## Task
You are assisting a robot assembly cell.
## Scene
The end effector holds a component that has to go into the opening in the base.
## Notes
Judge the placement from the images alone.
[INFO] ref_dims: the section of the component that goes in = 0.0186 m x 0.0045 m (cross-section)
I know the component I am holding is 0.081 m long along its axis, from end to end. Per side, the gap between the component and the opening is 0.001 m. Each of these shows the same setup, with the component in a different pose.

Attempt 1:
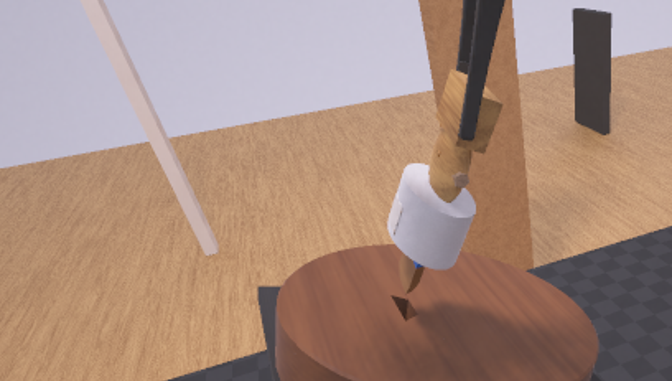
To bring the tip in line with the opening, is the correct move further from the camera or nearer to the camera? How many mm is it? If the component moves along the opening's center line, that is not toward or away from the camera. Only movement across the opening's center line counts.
Further, 5 mm

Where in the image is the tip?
(405, 285)

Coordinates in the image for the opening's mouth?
(405, 307)

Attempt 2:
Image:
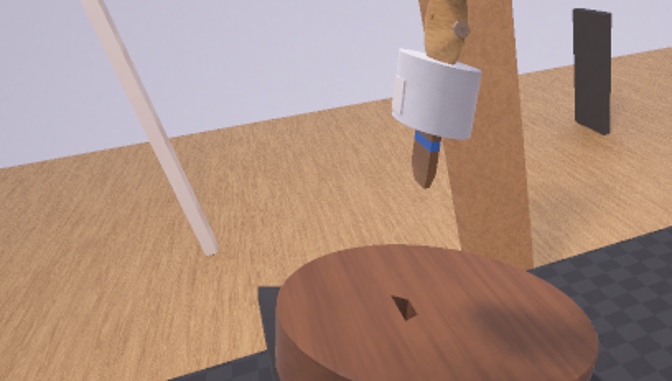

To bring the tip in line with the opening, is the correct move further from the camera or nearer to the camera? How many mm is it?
0 mm

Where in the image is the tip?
(422, 184)

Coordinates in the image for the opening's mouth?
(405, 307)

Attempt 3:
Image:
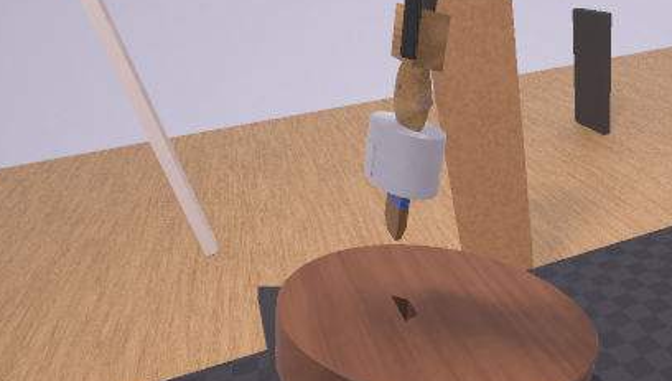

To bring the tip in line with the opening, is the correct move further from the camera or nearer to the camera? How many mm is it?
Nearer, 5 mm

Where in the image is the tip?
(394, 235)

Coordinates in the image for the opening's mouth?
(405, 307)

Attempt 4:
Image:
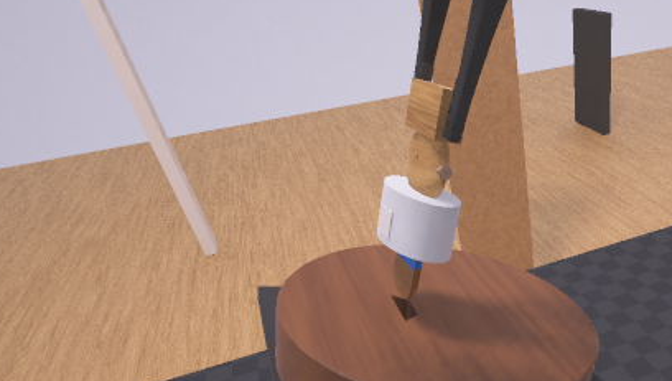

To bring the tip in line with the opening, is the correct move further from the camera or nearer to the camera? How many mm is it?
Further, 1 mm

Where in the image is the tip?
(404, 294)

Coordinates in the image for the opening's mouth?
(405, 307)

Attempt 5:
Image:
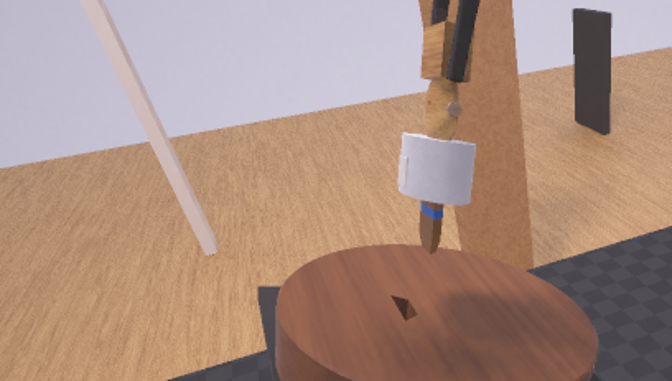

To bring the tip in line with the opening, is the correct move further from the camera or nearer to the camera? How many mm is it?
Nearer, 2 mm

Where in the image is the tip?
(429, 250)

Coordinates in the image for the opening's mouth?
(405, 307)

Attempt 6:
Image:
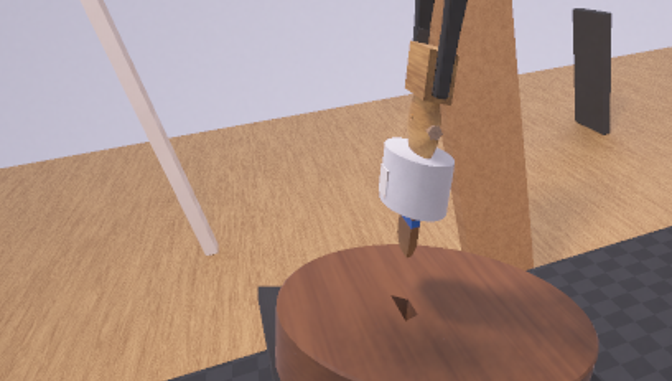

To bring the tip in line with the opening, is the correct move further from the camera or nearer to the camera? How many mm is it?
Nearer, 17 mm

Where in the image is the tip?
(406, 252)

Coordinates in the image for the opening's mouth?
(405, 307)

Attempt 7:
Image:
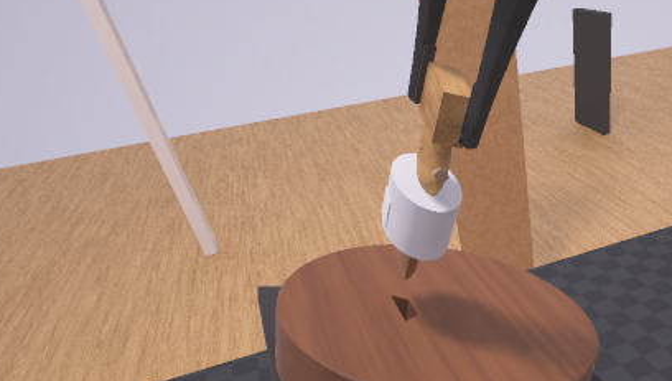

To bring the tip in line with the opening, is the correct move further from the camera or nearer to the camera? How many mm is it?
Nearer, 7 mm

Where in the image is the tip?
(405, 271)

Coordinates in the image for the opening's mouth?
(405, 307)
